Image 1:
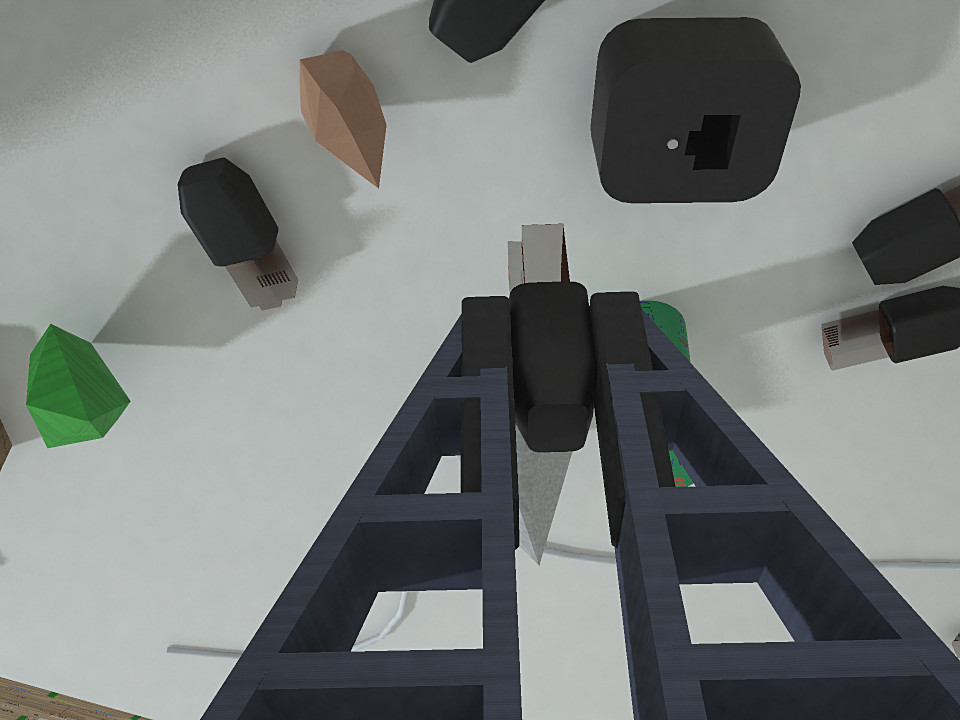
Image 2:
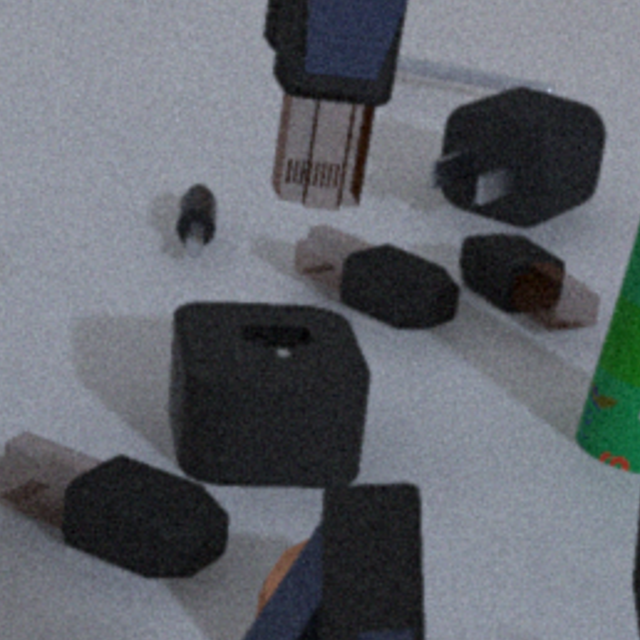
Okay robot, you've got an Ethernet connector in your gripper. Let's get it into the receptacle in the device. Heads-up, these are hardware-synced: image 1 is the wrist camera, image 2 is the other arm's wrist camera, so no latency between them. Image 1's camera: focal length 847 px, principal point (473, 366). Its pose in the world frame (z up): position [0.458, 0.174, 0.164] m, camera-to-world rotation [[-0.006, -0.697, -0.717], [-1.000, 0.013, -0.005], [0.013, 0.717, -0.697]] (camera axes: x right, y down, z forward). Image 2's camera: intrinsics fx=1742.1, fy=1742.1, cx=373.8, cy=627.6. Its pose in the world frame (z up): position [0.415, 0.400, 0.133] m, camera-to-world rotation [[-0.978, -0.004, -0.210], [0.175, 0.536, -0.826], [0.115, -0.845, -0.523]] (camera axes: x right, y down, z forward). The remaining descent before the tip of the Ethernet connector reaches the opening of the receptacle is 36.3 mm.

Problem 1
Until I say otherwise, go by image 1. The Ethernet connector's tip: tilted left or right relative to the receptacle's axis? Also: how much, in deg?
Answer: 1.4 degrees right

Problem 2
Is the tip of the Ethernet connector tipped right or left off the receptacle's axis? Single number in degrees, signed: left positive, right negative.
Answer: -1.4

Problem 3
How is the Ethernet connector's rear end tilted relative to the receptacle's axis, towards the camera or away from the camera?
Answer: away

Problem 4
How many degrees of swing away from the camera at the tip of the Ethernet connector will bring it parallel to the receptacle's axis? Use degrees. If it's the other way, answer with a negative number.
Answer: 2.5

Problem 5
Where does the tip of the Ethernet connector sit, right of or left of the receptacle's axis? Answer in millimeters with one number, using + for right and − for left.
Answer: -33.9

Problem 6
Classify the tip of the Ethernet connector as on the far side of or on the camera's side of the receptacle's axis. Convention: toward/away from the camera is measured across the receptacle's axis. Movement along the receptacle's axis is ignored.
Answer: camera's side

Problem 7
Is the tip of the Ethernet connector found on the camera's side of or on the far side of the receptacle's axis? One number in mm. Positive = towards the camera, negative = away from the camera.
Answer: 14.3
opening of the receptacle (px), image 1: (716, 143)
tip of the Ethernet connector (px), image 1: (541, 251)
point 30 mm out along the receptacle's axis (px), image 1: (753, 236)
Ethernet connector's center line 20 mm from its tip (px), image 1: (549, 341)
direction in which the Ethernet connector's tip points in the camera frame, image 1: [0.00, -0.75, 0.66]
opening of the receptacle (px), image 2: (276, 333)
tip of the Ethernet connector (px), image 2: (314, 196)
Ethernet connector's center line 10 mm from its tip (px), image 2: (325, 127)
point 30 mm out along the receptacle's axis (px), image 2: (291, 160)
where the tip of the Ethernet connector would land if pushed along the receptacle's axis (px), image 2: (291, 428)
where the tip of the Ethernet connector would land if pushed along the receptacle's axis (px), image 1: (528, 134)
